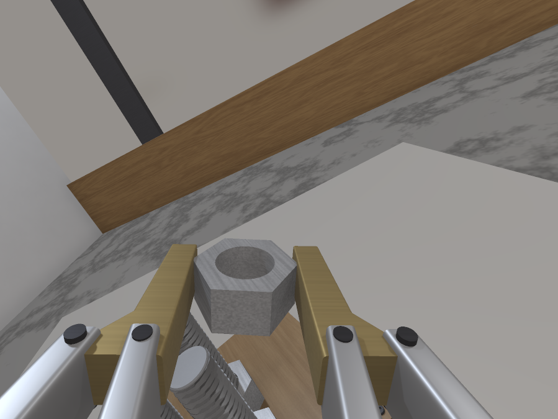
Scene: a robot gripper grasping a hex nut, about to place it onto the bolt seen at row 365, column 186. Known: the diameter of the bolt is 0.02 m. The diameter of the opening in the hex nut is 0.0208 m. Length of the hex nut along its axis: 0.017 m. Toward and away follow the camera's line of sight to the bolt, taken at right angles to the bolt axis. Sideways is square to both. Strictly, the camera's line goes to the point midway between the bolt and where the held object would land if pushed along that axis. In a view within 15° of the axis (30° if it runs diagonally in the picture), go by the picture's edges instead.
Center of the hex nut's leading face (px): (244, 301)
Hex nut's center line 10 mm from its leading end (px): (244, 278)
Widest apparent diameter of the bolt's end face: 51 px
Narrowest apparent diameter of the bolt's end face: 27 px
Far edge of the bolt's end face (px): (181, 353)
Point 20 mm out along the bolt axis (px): (159, 331)
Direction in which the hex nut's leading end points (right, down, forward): [-0.03, 0.95, 0.32]
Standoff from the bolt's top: 18.2 mm
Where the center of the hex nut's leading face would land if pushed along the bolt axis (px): (266, 336)
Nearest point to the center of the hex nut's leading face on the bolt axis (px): (162, 334)
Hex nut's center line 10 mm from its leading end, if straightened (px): (231, 281)
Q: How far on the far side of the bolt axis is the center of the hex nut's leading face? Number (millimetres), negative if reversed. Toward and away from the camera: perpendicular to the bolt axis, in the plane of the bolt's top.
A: -19.1
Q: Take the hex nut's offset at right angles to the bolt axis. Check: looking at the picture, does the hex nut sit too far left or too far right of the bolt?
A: Too far right
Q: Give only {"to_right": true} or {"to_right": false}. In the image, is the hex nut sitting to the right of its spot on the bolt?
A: {"to_right": true}
